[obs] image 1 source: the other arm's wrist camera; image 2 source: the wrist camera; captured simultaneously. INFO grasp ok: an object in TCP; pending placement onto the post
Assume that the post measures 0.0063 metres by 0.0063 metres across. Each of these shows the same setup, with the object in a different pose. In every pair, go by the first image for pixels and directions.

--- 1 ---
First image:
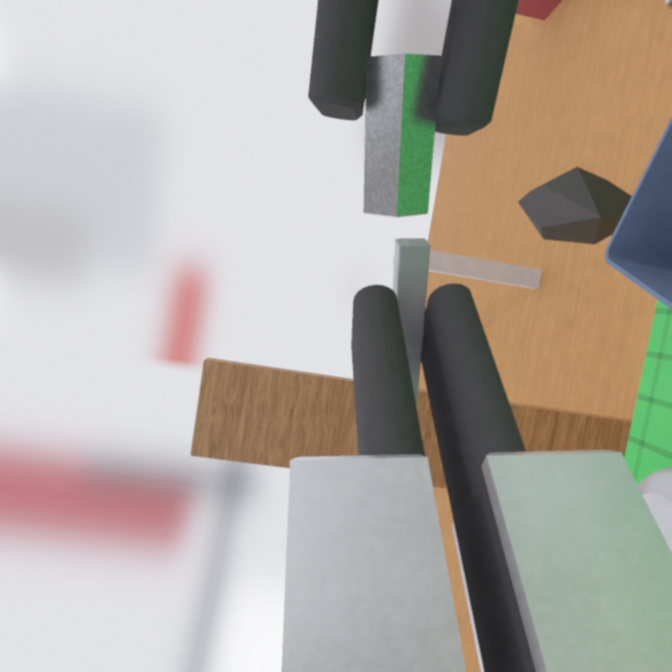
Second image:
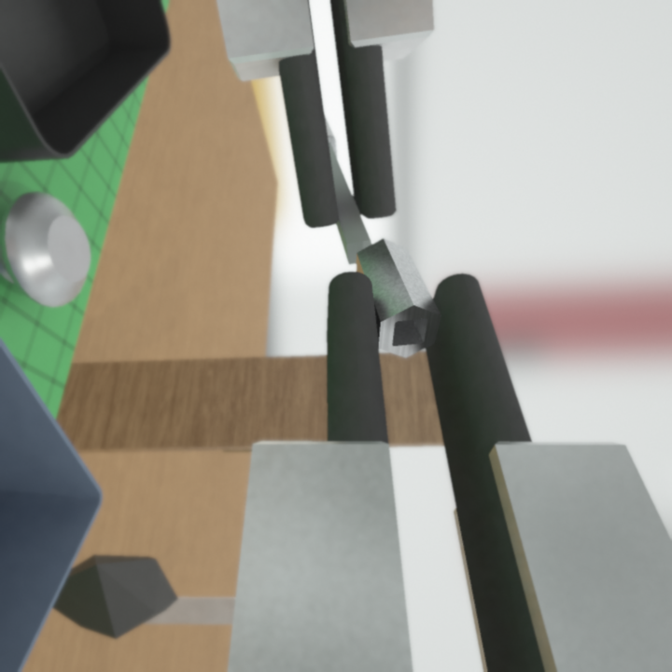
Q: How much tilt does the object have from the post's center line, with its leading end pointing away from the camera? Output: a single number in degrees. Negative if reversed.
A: 0.0
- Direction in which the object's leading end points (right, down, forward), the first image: [0.01, 0.90, 0.44]

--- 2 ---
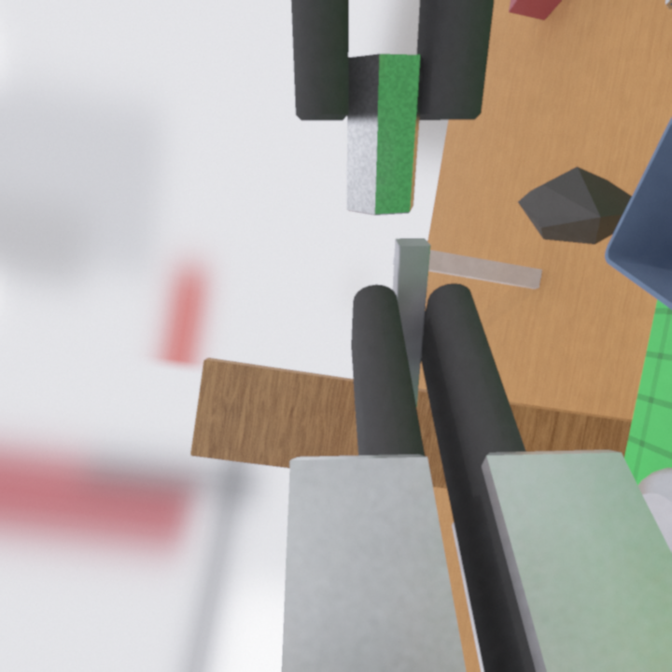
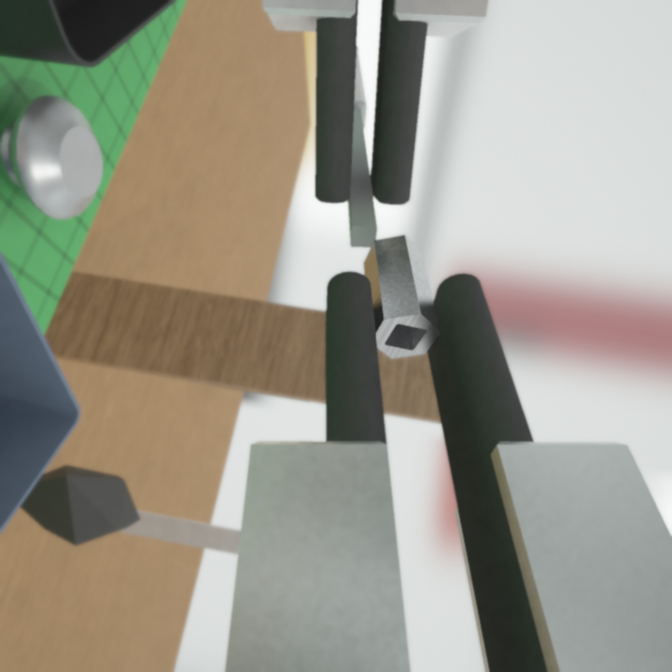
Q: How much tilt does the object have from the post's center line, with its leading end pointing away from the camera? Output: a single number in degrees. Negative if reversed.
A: 0.0
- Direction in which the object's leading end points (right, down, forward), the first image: [0.01, 0.90, 0.44]

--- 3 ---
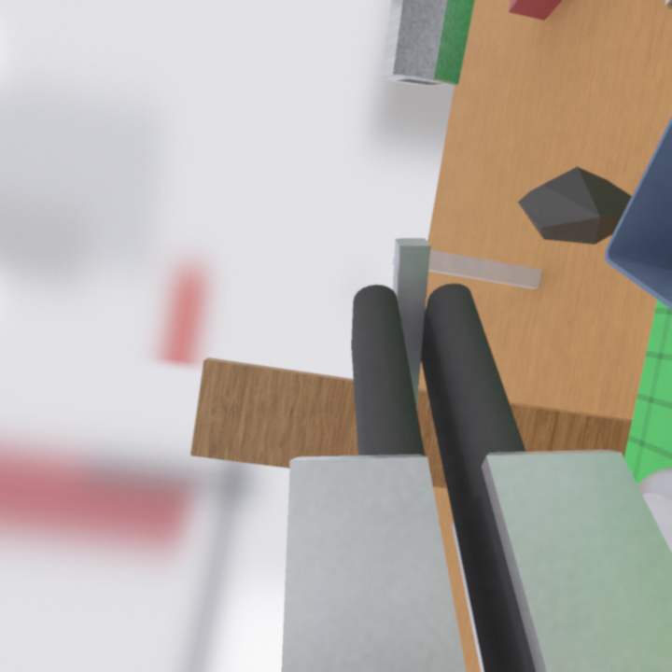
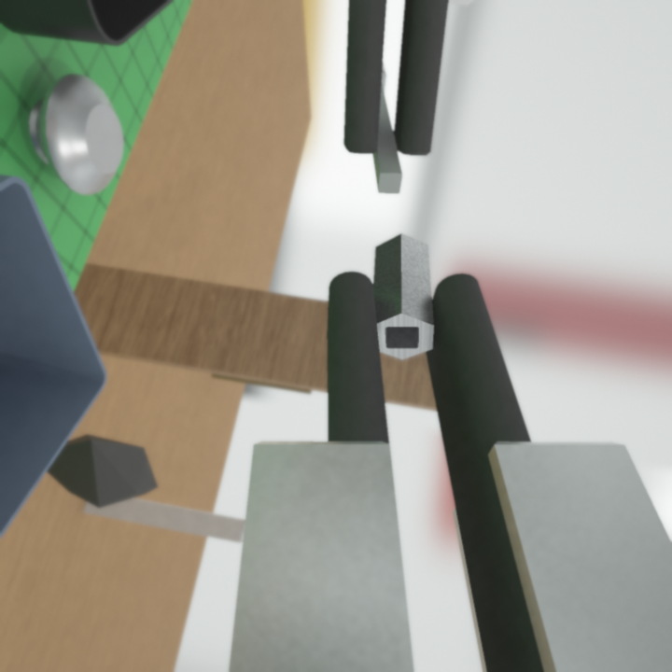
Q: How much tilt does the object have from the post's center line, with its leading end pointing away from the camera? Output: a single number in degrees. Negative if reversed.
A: -1.5
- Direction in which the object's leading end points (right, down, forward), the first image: [-0.10, 0.90, 0.43]
